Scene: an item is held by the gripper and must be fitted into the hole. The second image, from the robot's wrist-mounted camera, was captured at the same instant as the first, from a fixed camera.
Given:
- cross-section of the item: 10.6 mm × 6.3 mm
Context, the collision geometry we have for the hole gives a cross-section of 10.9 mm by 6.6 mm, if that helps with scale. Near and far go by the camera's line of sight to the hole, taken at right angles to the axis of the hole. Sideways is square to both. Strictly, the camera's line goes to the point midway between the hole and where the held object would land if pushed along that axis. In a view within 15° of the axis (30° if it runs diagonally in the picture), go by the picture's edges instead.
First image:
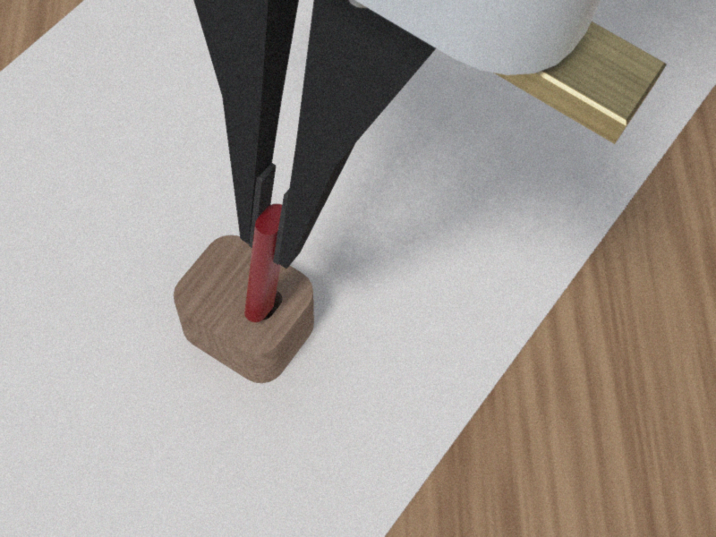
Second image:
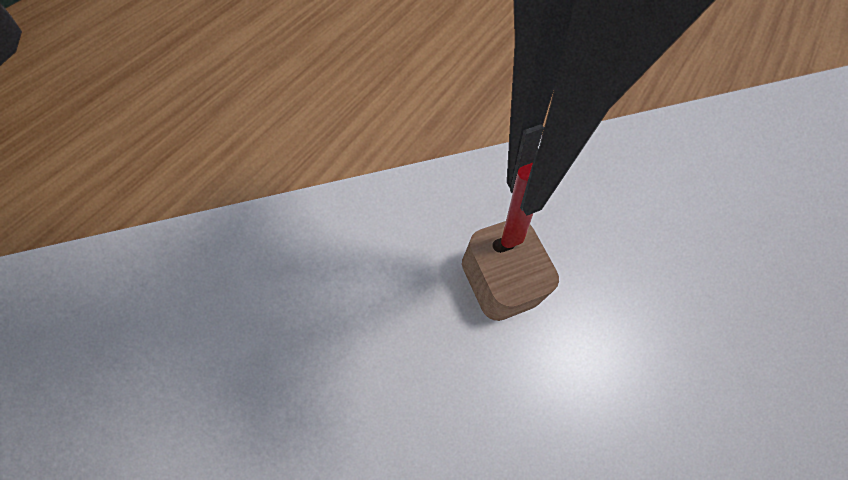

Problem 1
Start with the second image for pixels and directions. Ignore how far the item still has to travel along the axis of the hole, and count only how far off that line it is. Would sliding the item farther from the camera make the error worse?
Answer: Yes
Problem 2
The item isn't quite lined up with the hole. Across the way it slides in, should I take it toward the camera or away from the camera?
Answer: toward
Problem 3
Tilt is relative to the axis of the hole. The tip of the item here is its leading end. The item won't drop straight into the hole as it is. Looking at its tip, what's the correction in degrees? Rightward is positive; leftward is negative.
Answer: -7°
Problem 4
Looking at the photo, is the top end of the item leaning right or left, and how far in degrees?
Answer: Left, 7°
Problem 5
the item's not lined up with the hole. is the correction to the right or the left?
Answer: to the left
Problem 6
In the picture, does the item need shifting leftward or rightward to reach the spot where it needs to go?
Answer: It needs shifting leftward.
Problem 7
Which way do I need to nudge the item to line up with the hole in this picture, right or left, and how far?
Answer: Left, 2.2 mm
